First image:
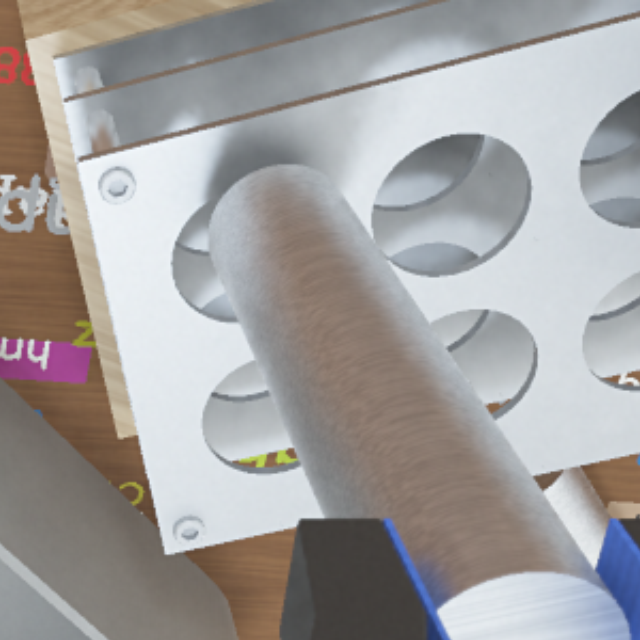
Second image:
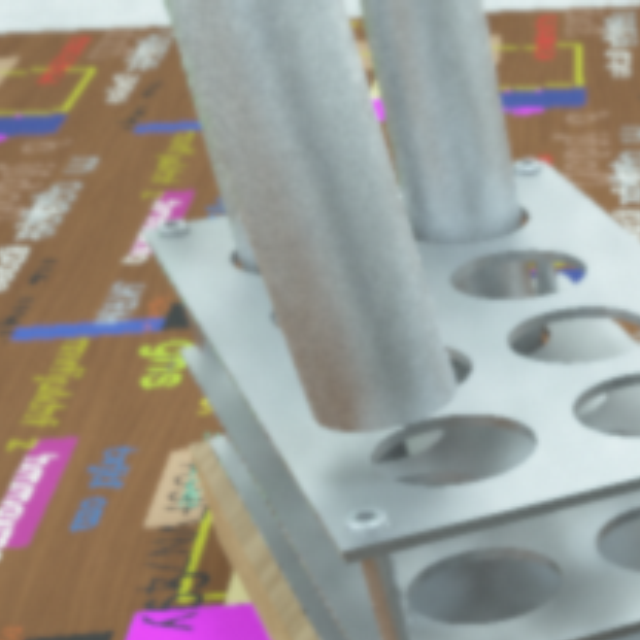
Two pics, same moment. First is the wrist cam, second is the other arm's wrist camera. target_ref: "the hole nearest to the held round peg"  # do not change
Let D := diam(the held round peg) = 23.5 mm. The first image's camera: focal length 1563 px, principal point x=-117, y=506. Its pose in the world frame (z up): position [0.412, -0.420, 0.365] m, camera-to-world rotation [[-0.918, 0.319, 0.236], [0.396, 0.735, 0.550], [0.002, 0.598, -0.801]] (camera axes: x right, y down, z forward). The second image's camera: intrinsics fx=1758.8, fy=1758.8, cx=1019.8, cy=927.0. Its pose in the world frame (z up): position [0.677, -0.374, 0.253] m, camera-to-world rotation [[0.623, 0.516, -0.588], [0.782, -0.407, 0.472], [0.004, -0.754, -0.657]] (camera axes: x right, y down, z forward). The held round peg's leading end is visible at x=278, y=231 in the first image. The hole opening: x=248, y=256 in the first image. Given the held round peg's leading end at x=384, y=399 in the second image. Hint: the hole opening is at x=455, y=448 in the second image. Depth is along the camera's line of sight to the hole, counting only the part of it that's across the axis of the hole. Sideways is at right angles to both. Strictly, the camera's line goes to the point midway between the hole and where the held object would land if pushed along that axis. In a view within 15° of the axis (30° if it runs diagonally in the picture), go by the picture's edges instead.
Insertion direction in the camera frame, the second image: [0.00, 0.75, 0.66]
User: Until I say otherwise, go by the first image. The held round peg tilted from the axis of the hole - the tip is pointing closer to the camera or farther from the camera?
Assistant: Farther
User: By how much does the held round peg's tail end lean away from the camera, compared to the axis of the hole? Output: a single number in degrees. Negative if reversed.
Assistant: -4
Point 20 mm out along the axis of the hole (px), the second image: x=429, y=331
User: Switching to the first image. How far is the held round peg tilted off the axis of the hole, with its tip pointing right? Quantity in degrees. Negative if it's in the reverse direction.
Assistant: -2
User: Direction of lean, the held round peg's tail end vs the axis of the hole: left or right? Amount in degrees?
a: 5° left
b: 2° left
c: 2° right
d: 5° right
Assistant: c
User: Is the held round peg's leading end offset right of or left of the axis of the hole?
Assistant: Right
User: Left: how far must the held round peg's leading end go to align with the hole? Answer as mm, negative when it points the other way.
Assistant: 6.1
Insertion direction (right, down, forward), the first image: [0.00, -0.60, 0.80]
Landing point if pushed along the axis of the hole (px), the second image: x=397, y=450
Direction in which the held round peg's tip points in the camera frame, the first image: [0.00, -0.54, 0.84]
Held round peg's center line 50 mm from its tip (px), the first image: x=354, y=370
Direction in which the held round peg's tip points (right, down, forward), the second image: [0.07, 0.74, 0.67]
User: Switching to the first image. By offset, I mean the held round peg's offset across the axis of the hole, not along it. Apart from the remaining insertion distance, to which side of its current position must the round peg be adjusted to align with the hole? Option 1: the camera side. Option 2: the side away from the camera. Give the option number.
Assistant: 2
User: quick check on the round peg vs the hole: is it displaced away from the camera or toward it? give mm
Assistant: toward the camera, 7.3 mm
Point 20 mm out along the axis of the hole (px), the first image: x=271, y=313
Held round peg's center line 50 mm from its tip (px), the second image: x=278, y=74
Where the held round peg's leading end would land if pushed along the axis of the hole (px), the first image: x=267, y=207
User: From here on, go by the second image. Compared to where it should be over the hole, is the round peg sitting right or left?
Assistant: left
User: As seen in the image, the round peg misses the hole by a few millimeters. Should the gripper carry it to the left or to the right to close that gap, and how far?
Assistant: To the right, 9.2 mm
